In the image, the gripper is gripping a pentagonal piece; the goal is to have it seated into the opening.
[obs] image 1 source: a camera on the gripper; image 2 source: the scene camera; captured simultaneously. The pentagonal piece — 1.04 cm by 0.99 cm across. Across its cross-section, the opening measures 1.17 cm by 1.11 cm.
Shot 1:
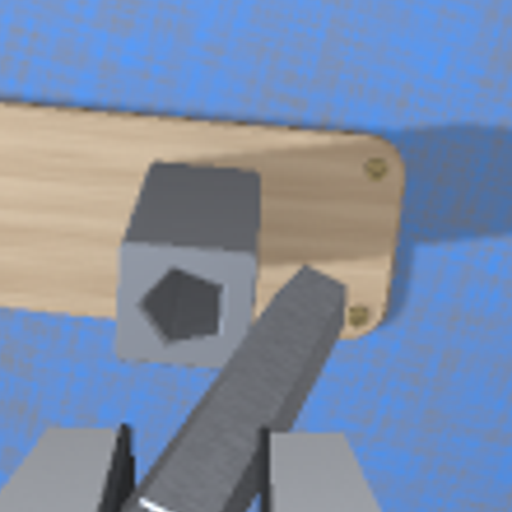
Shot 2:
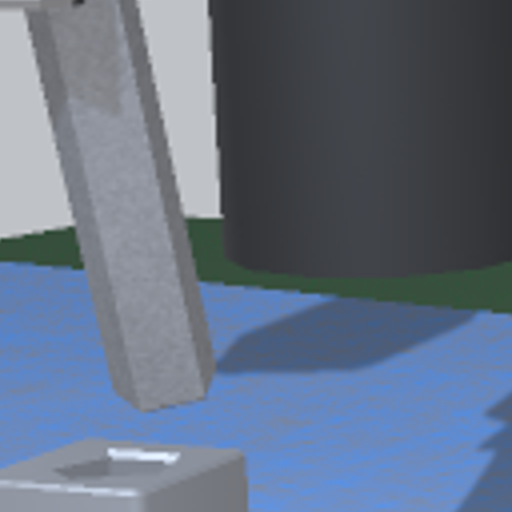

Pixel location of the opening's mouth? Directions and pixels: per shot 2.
(111,463)
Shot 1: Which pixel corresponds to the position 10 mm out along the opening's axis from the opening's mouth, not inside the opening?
(179,341)
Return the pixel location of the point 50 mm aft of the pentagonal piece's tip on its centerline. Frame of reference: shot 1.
(188,502)
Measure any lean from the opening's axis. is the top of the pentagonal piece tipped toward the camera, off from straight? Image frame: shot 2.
yes
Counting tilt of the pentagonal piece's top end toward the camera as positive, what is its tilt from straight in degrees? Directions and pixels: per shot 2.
14°
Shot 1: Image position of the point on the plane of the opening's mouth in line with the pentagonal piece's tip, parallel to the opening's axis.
(313,289)
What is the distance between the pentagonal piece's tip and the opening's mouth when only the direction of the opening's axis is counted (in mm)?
3.5 mm
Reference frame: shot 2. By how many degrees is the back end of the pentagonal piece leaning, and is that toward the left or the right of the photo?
8°, toward the left.
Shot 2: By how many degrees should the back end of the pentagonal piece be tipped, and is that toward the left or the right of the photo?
8°, toward the right.
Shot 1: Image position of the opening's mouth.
(184,309)
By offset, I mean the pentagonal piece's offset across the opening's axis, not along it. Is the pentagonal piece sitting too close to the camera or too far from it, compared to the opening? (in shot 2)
Too far
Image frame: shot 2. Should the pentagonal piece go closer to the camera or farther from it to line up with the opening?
Closer
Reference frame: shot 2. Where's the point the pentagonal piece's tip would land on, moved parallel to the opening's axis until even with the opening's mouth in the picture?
(170,424)
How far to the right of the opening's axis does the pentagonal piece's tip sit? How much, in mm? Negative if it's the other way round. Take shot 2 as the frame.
5.8
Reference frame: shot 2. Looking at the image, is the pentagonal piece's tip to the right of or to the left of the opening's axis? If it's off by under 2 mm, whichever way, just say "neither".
right
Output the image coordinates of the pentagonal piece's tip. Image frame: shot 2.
(168,390)
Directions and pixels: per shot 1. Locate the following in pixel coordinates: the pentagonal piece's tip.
(314,300)
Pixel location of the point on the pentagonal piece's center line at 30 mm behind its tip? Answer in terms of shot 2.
(105,111)
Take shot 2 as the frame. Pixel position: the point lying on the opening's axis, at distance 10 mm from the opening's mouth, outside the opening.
(104,360)
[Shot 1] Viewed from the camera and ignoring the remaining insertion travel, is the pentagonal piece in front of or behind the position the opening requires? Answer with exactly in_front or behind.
in_front
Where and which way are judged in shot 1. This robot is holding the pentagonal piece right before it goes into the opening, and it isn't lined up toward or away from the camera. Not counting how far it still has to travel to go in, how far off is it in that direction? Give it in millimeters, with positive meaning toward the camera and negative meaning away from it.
+3.7 mm
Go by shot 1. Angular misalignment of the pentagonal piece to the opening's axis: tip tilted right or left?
right
